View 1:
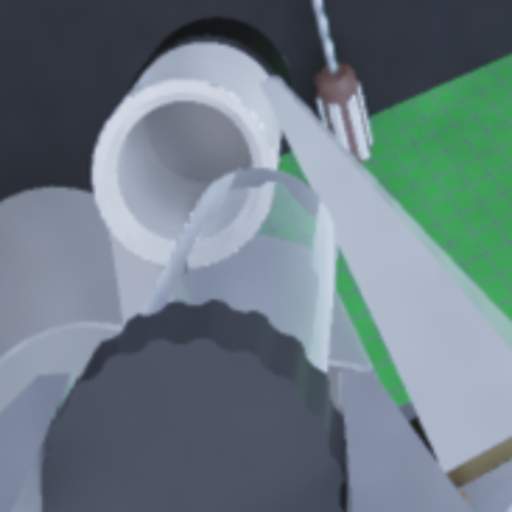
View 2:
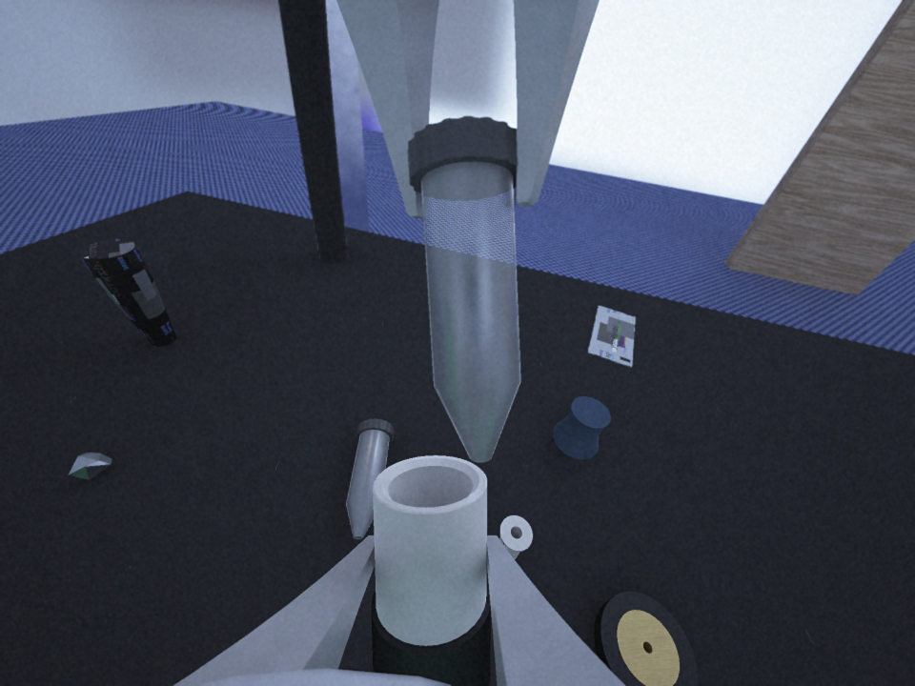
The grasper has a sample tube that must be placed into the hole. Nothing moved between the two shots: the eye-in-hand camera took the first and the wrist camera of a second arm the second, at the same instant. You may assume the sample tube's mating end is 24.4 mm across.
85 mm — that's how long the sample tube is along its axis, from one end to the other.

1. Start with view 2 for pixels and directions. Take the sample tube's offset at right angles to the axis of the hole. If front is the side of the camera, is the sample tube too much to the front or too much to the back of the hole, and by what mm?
Too much to the front, 9.7 mm.
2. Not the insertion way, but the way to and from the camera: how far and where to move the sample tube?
9.7 mm farther from the camera
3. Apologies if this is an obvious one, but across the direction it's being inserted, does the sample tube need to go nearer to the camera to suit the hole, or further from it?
further
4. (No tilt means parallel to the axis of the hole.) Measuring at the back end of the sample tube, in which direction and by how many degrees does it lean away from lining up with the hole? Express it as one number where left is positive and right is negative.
+3.0°
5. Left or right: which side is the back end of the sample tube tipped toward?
Left
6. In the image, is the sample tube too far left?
No
